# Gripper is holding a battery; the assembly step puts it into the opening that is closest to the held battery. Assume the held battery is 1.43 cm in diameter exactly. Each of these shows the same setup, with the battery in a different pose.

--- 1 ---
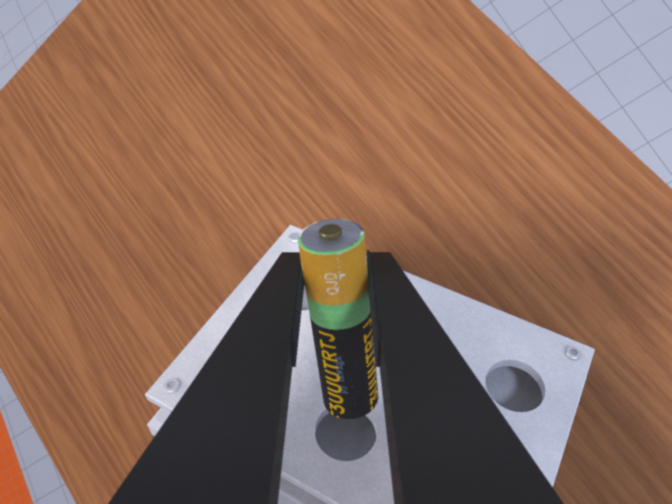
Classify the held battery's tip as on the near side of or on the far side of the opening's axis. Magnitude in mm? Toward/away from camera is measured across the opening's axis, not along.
Far side, 3 mm
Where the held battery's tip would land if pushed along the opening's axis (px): [350, 420]

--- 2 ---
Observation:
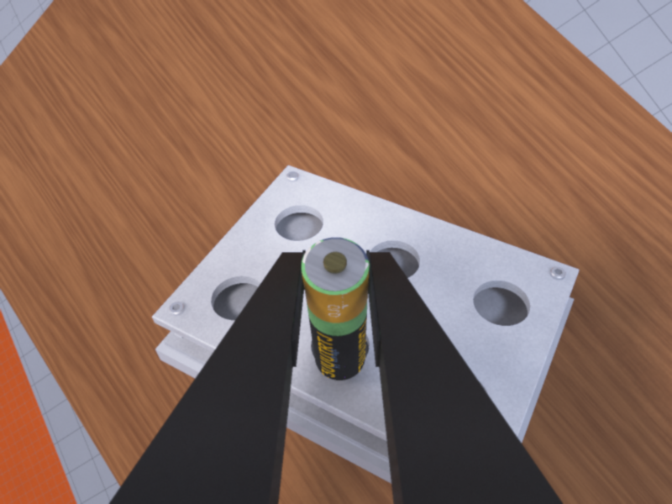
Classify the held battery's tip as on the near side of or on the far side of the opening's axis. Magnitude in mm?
Near side, 5 mm
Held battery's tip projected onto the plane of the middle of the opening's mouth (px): [340, 358]

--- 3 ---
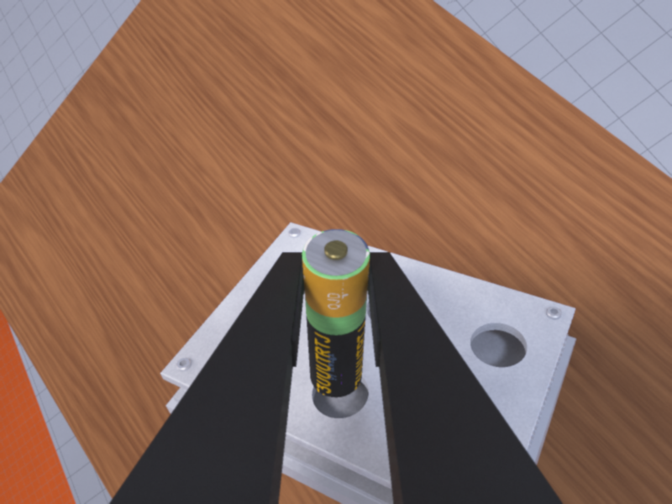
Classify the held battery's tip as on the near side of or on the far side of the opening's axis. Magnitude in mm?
Near side, 4 mm
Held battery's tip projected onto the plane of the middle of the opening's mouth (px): [341, 403]

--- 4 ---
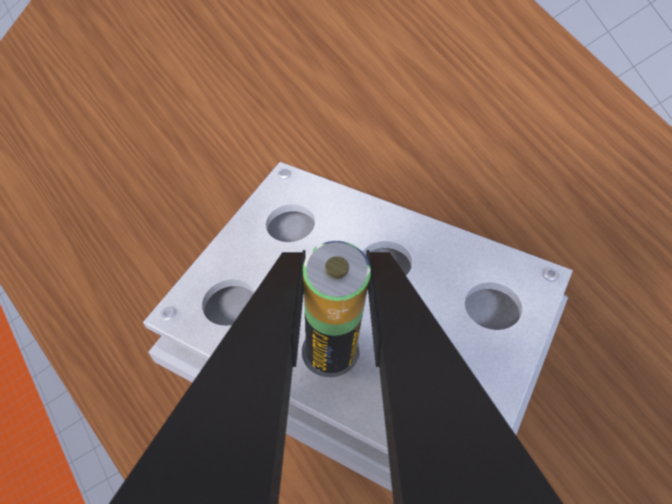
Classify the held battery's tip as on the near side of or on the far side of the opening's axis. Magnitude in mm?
Near side, 1 mm
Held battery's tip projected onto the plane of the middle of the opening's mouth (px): [331, 352]

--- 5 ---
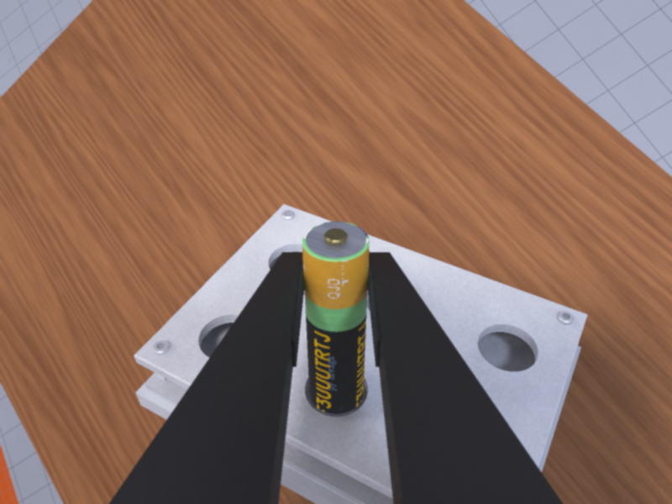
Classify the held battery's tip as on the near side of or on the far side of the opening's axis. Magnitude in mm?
Near side, 2 mm
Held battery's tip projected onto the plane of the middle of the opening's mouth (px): [336, 395]

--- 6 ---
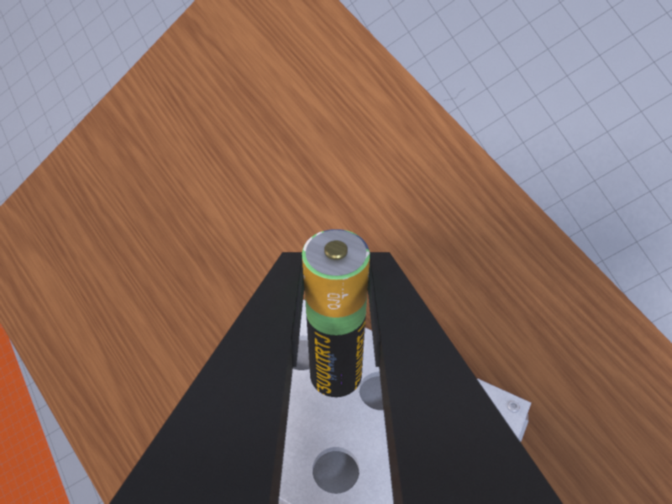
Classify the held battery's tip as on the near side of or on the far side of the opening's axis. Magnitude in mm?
0 mm
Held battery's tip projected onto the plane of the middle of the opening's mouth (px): [336, 469]

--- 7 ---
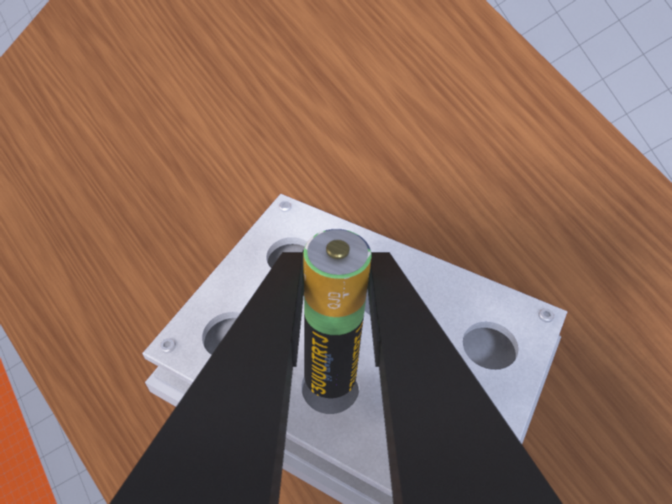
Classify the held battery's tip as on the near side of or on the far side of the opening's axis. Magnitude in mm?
Near side, 2 mm
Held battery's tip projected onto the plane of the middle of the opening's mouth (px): [330, 394]

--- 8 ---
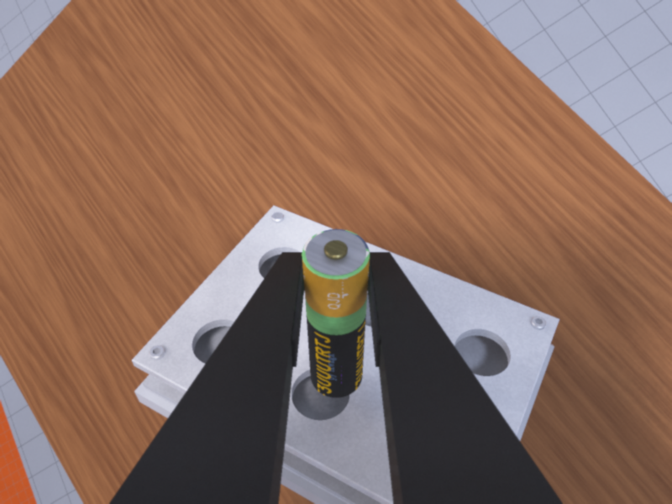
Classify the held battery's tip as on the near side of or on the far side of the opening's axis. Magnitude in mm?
Near side, 1 mm
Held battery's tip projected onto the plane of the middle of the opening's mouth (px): [336, 394]
